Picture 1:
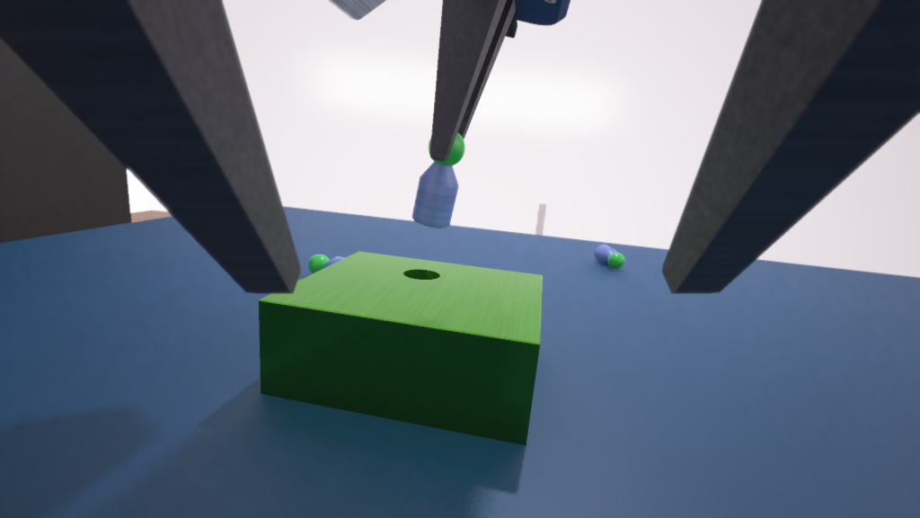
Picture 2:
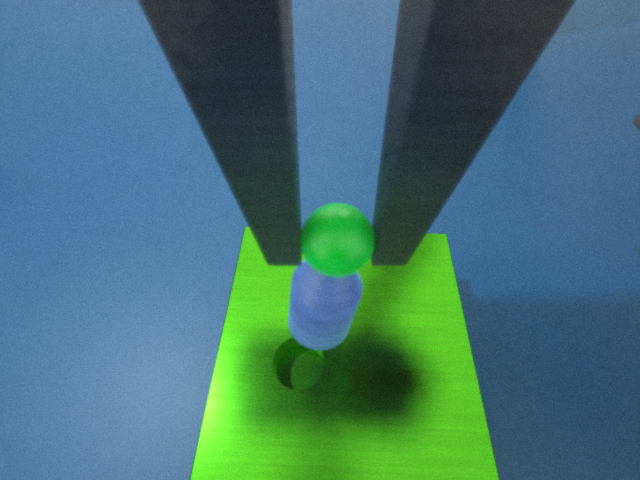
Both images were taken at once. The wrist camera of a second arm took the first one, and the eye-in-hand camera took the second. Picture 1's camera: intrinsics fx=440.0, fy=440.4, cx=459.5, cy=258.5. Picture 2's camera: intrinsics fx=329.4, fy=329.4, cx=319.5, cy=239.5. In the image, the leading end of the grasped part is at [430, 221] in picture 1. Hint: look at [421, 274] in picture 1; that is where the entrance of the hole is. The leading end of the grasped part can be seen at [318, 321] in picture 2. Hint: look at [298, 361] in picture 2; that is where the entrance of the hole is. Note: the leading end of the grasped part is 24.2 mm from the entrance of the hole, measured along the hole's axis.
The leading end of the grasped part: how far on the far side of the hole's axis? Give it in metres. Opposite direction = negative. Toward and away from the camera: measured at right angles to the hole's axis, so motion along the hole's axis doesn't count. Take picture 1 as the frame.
-0.007
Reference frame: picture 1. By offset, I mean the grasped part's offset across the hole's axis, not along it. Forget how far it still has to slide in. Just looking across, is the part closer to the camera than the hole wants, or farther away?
closer
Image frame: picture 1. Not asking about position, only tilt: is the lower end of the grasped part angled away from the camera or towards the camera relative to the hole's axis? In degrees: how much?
Away, 9°
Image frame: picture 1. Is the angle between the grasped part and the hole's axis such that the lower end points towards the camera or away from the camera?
Away
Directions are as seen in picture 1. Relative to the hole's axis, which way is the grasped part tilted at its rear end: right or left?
Right
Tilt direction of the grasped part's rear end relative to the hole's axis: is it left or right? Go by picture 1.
Right
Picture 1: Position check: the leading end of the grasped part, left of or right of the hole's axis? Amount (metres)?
Right, 0.002 m
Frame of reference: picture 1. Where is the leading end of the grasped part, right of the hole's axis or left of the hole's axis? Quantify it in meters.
Right, 0.002 m
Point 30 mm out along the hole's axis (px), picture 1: [426, 204]
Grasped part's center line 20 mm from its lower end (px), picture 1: [441, 172]
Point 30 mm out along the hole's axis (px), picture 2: [291, 327]
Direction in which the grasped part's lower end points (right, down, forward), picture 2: [-0.12, 0.69, 0.71]
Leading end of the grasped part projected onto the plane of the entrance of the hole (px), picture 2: [318, 350]
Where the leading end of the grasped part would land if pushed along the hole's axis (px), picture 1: [426, 279]
